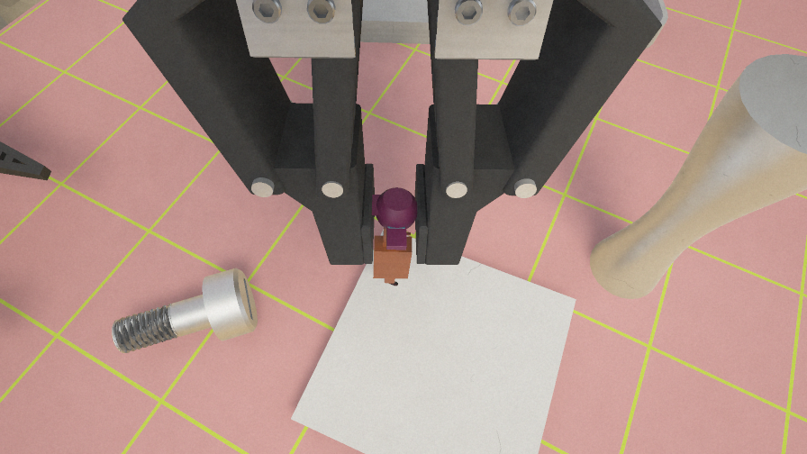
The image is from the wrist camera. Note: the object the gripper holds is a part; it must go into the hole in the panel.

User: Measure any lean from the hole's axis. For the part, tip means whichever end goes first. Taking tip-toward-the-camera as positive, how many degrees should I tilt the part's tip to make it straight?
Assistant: -7 degrees
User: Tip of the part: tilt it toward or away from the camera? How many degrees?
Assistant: Away, 7°
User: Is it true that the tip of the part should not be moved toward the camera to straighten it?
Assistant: Yes
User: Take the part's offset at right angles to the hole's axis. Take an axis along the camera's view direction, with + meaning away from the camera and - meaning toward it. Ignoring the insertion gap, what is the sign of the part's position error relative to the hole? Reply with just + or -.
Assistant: -
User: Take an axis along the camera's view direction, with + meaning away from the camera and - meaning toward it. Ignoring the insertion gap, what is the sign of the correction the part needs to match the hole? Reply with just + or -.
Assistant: +
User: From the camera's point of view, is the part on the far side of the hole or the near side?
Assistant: The near side
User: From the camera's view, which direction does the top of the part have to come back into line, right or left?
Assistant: Left
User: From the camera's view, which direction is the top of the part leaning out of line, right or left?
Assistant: Right
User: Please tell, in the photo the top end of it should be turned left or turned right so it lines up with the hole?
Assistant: left
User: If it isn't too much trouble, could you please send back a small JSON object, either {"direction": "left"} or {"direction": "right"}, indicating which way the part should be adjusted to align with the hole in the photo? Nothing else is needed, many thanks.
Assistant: {"direction": "right"}
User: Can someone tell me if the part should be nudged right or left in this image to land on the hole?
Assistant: It should be nudged right.
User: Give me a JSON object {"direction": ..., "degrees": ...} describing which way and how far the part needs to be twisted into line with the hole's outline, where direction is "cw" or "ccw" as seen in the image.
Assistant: {"direction": "cw", "degrees": 23}
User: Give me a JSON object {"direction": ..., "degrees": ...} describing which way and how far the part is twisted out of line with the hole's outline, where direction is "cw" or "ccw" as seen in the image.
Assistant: {"direction": "ccw", "degrees": 23}
